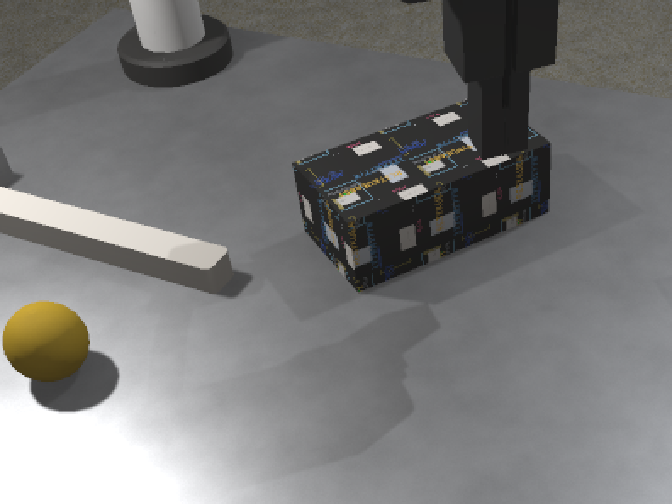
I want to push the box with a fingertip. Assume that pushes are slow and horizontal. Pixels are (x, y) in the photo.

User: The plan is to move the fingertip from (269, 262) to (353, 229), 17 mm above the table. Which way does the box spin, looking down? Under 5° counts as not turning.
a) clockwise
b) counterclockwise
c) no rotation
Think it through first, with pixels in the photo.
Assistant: In the photo, it goes mostly right.
The center of mass is at (424, 188). Projected to the push's height, it's at (425, 200).
The push's line passes through the center of mass.
Pushing right, through the center of mass, slides it with almost no turn.
Answer: c
